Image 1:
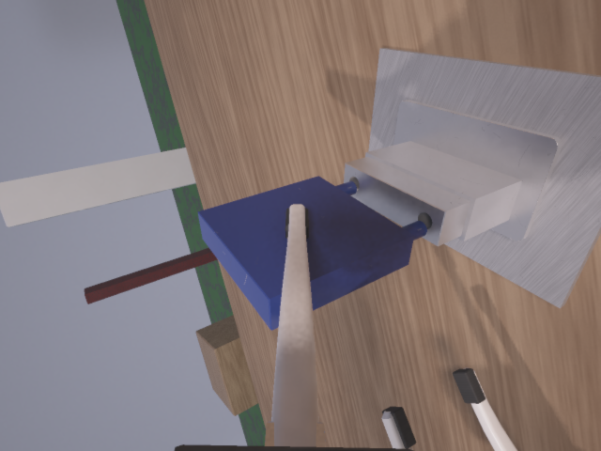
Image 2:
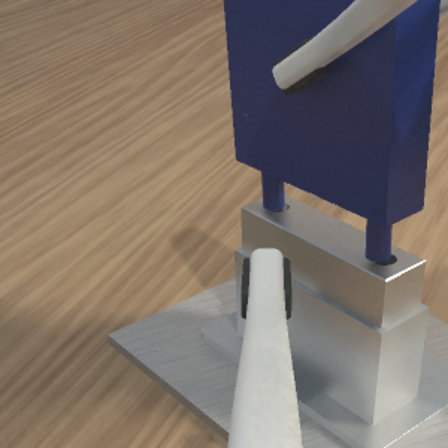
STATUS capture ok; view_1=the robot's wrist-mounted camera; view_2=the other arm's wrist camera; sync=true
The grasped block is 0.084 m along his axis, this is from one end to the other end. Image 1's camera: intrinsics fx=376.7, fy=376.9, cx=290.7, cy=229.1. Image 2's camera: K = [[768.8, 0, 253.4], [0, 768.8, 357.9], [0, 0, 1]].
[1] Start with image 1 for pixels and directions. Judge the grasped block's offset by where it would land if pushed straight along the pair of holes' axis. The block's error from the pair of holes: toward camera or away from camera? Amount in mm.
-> Away from camera, 1.3 mm.
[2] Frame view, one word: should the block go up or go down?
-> up
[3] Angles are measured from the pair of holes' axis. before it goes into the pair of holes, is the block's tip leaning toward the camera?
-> yes
